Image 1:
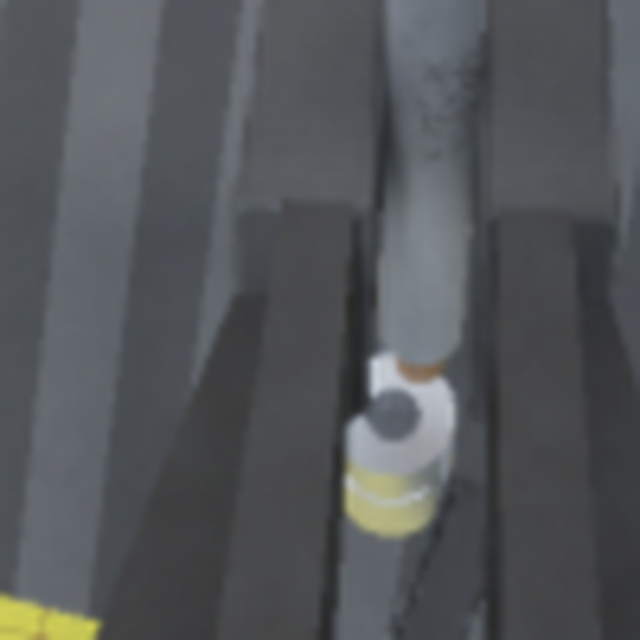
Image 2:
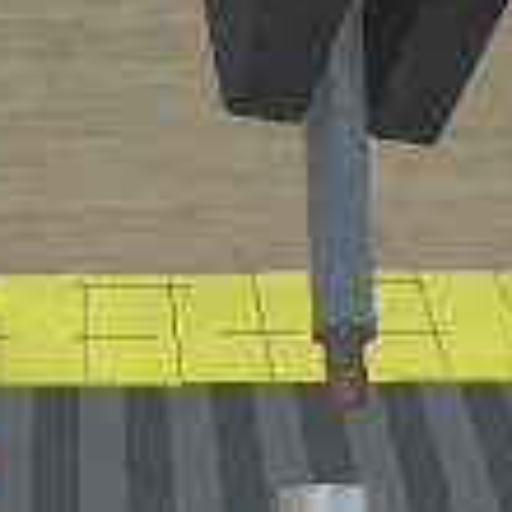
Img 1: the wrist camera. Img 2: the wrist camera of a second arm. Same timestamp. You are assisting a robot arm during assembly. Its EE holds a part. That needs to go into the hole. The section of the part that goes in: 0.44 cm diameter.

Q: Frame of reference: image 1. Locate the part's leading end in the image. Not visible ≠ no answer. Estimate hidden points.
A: (419, 366)
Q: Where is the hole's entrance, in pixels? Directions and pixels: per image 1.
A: (393, 414)
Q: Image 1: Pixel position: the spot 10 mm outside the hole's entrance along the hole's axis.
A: (393, 381)
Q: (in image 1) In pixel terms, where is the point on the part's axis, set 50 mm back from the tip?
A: (433, 62)
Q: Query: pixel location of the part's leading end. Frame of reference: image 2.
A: (347, 405)
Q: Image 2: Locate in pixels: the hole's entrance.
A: (332, 491)
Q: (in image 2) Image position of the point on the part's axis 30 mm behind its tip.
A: (336, 134)
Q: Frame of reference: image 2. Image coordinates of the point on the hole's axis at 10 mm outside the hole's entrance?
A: (334, 394)
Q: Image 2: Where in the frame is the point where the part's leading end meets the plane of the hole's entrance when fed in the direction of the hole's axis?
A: (346, 494)
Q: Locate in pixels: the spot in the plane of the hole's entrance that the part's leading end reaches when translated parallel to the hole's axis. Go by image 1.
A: (418, 396)
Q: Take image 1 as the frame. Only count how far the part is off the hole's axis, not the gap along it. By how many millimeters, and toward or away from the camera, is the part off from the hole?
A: 1.6 mm away from the camera.
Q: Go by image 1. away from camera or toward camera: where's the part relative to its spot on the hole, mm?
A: away from camera, 1.6 mm
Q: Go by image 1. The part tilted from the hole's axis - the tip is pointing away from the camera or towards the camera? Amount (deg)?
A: Towards, 8°
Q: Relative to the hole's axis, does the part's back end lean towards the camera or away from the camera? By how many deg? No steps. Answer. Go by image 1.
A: Away, 8°
